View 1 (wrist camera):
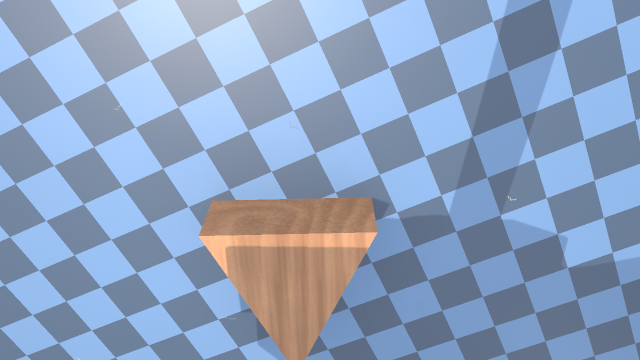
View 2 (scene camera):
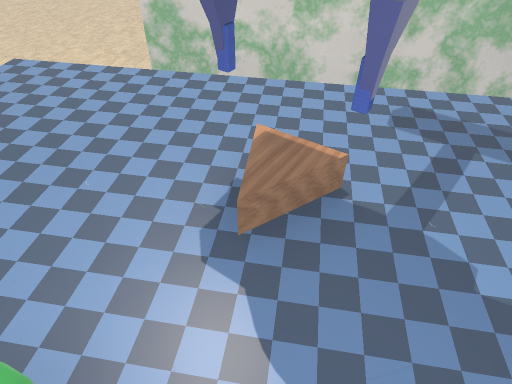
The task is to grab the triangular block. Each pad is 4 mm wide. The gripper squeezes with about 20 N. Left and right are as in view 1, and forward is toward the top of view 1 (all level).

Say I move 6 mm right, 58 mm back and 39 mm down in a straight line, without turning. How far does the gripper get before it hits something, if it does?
All the way
